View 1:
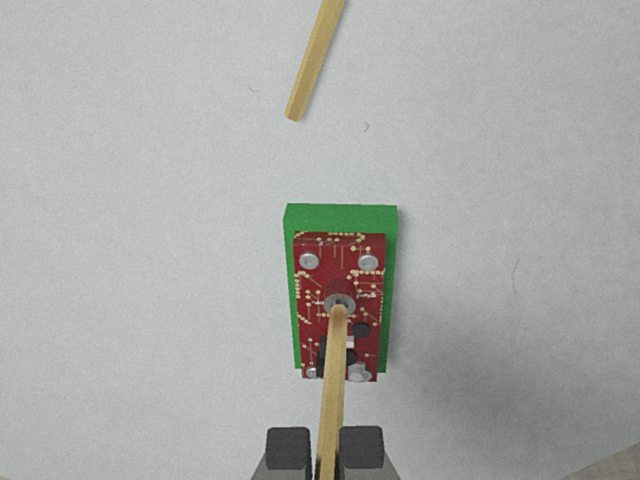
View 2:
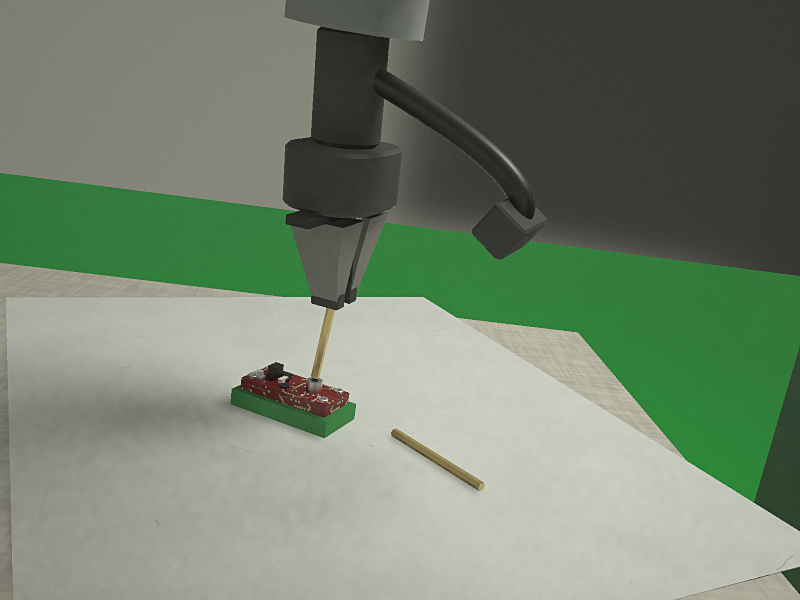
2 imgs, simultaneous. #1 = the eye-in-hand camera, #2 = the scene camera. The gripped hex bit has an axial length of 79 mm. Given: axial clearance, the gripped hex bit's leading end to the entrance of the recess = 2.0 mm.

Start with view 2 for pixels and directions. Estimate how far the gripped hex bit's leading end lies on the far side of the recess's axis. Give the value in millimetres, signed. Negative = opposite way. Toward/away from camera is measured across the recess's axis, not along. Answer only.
0
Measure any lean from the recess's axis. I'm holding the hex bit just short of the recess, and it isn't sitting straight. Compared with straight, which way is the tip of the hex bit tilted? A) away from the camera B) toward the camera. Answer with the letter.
A
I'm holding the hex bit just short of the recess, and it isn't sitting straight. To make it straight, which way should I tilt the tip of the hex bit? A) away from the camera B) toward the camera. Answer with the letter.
B
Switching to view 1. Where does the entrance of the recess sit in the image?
(339, 305)
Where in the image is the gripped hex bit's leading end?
(339, 310)
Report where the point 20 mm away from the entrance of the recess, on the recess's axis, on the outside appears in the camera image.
(336, 352)
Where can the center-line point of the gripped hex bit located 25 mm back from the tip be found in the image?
(335, 363)
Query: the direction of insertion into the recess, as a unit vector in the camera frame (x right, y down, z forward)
[0.08, -0.57, 0.82]
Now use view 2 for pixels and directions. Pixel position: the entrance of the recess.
(314, 380)
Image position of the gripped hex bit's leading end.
(315, 377)
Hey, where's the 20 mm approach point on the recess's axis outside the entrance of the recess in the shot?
(318, 351)
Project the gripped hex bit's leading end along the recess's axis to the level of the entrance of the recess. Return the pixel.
(314, 380)
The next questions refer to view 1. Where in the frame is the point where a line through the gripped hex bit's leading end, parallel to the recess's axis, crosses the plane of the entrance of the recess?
(339, 306)
